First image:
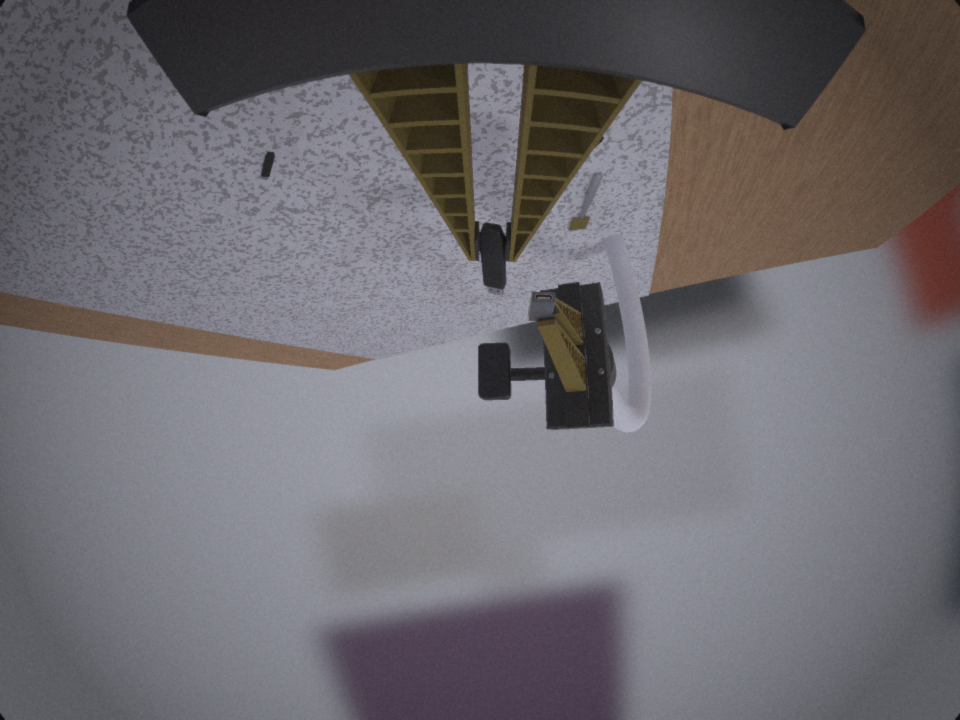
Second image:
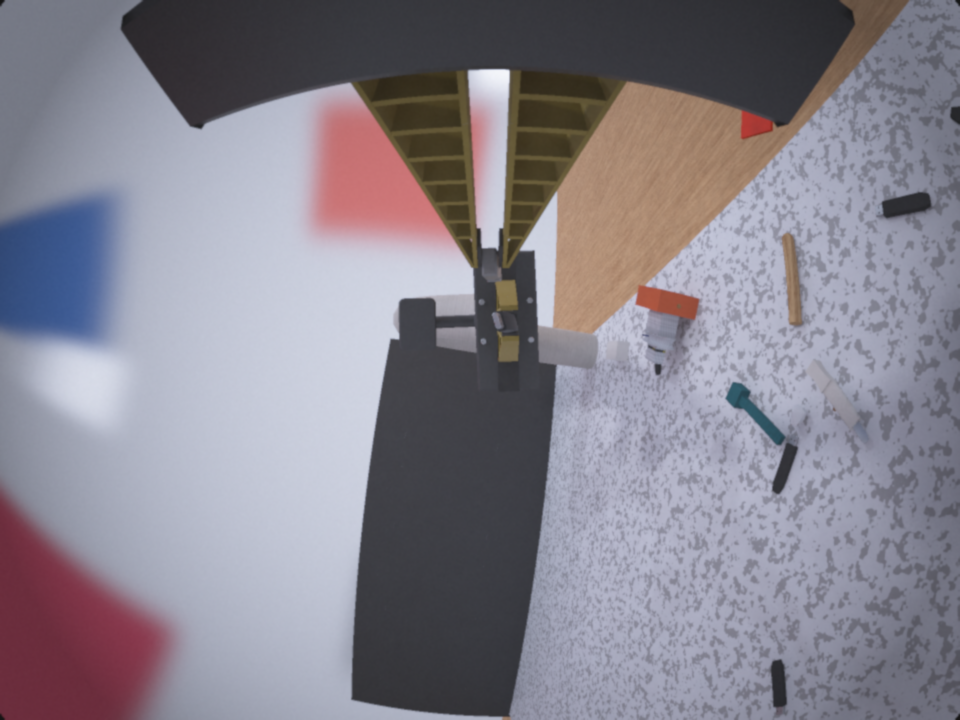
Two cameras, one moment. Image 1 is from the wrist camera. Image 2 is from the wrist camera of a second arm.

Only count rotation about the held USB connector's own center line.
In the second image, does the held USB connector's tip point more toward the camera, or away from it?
Toward
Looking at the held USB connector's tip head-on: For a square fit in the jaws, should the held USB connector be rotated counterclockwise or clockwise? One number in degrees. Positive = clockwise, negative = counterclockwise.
+15
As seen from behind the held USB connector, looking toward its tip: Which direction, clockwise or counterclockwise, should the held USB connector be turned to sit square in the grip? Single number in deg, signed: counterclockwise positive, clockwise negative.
+15
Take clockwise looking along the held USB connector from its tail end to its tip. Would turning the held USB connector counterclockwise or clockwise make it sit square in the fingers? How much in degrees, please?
15° counterclockwise
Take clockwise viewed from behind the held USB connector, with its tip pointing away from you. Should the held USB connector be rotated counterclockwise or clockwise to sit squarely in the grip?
Counterclockwise
